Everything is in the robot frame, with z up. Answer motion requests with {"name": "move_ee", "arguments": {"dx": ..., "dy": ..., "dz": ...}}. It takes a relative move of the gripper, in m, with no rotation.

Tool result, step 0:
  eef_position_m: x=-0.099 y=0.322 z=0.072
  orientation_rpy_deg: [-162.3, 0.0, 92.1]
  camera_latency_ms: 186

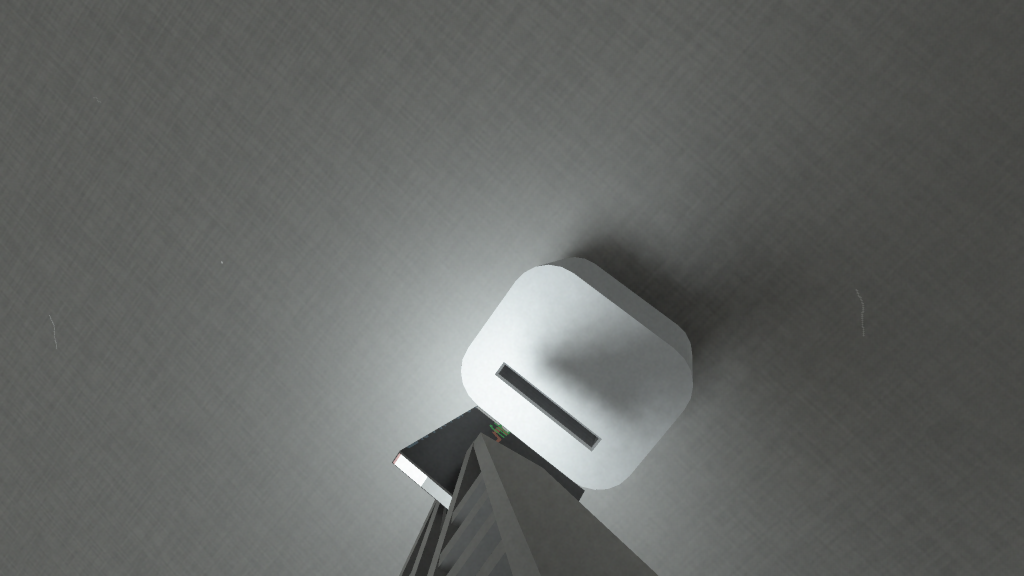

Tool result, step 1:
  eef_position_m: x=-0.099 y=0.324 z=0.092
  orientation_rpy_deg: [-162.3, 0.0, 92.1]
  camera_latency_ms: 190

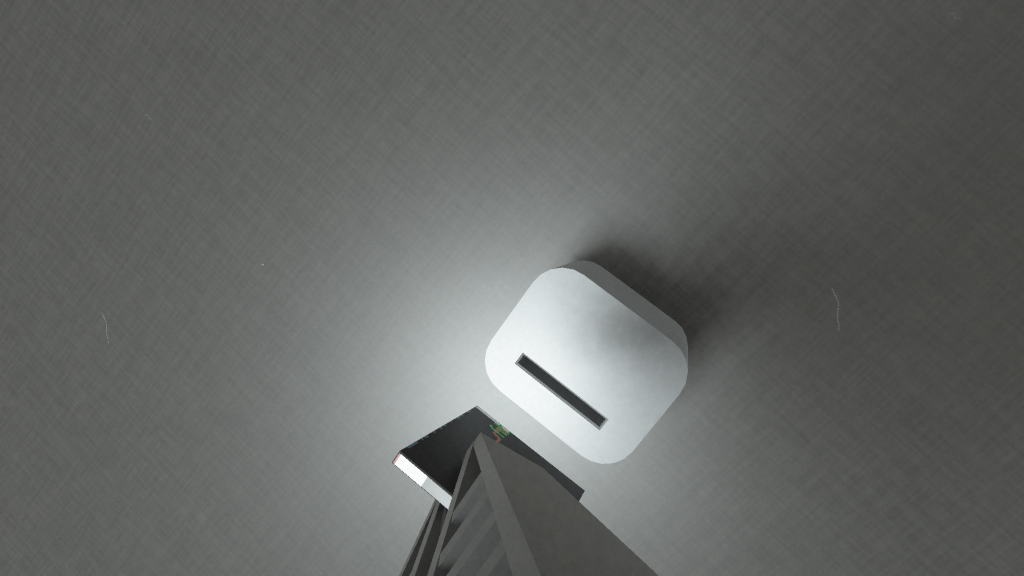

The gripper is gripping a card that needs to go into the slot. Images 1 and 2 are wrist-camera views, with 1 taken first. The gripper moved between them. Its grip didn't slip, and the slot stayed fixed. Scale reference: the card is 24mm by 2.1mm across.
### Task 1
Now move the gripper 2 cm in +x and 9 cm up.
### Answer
{"name": "move_ee", "arguments": {"dx": 0.020, "dy": 0.000, "dz": 0.090}}

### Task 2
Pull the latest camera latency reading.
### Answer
190 ms

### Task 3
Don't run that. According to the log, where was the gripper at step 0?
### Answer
x=-0.099 y=0.322 z=0.072
